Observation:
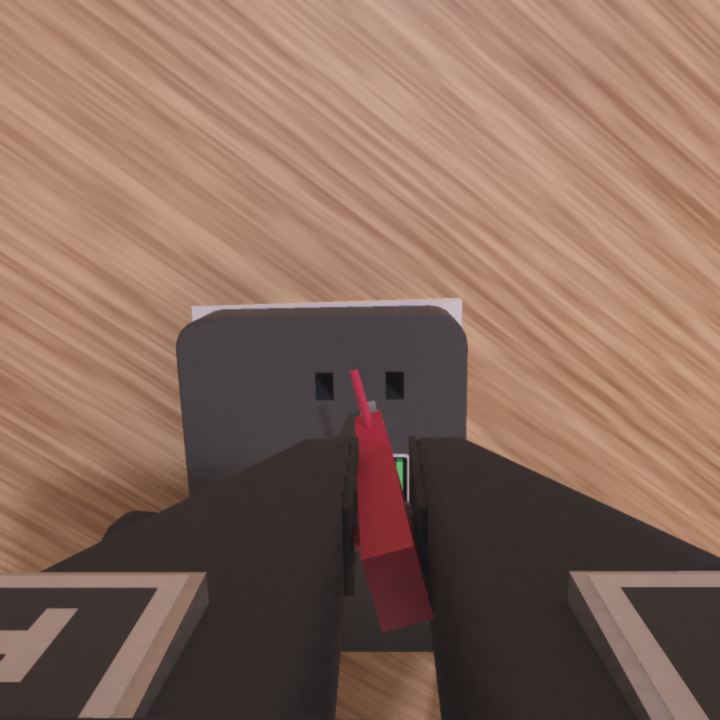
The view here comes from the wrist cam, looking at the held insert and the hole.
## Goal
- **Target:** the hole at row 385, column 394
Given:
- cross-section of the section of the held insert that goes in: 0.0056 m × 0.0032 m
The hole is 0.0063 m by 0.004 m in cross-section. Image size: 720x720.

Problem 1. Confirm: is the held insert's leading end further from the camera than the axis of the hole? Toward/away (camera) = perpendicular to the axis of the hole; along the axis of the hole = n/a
Yes
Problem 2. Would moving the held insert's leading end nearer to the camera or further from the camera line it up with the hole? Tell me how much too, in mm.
Nearer, 3 mm
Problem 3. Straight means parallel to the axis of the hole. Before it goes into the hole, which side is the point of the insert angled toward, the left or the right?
It's angled toward the left.
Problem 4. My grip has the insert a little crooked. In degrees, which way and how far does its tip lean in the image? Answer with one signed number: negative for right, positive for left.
3°
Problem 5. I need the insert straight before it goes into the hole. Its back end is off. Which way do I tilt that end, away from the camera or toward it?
Away from the camera.
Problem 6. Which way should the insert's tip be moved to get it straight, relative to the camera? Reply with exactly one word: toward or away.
toward
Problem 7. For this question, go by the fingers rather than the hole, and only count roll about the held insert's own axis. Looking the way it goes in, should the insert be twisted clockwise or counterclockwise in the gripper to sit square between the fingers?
It should be twisted clockwise in the gripper.
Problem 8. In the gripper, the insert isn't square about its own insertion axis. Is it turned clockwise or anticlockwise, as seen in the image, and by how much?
anticlockwise, 14°
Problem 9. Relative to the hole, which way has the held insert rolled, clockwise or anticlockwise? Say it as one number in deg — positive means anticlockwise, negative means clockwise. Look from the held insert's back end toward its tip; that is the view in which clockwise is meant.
14
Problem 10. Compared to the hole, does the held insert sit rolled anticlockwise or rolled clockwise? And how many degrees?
Anticlockwise, 14°
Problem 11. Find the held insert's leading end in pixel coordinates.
(370, 414)
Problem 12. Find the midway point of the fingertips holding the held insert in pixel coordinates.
(384, 471)
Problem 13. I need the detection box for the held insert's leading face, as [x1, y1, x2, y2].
[359, 399, 381, 429]
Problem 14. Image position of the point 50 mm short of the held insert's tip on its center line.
(388, 529)
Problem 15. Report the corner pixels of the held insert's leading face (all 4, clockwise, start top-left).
(359, 404), (374, 399), (381, 425), (366, 429)
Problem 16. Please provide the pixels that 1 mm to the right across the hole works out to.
4.6
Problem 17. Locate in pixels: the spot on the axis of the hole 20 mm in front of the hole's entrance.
(397, 413)
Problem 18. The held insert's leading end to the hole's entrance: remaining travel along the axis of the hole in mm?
Unclear from nearly end-on: about 0 to 14 mm. A side view would settle it.
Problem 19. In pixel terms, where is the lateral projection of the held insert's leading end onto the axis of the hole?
(395, 399)
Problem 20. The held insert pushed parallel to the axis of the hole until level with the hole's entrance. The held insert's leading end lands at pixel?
(371, 400)
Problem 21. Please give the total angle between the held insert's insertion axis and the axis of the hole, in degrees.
4°
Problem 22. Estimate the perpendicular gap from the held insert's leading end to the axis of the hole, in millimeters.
6 mm
